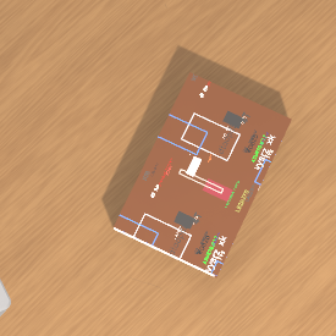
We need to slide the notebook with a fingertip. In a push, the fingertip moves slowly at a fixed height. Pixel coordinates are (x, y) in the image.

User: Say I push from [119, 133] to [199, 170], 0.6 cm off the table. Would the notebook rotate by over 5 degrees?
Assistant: No
